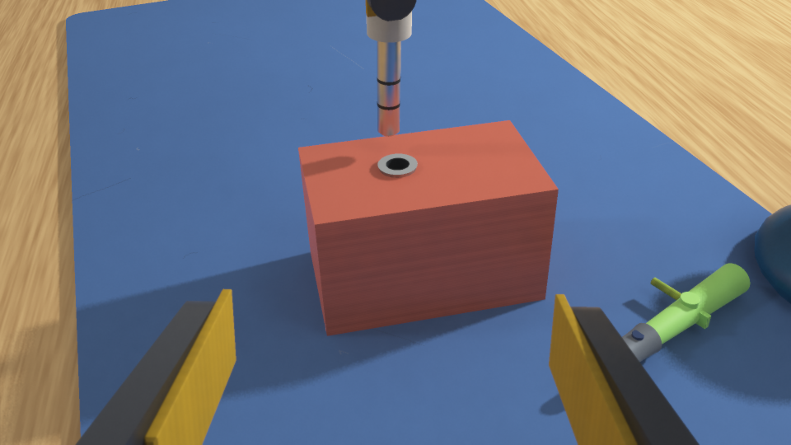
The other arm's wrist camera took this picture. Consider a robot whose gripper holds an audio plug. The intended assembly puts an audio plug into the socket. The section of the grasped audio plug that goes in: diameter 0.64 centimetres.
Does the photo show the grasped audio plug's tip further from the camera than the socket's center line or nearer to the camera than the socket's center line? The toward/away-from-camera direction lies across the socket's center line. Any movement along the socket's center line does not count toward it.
Further

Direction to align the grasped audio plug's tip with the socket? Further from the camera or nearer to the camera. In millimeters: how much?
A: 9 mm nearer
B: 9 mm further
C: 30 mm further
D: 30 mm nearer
A

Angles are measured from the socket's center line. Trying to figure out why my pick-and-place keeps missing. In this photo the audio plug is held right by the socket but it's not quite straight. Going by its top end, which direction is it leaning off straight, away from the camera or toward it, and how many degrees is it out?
Toward the camera, 2.0°

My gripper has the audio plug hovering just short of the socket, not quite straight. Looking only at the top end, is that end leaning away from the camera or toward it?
Toward the camera.
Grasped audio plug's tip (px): (388, 132)
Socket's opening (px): (397, 164)
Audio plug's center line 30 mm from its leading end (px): (389, 32)
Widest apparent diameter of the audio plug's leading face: 16 px
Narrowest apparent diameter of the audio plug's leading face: 8 px
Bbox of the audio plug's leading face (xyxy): [380, 128, 396, 136]
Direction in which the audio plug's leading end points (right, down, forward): [-0.01, 0.79, 0.62]
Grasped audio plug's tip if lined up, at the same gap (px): (397, 148)
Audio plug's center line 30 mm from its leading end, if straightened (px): (384, 31)
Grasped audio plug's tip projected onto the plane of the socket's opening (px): (389, 147)
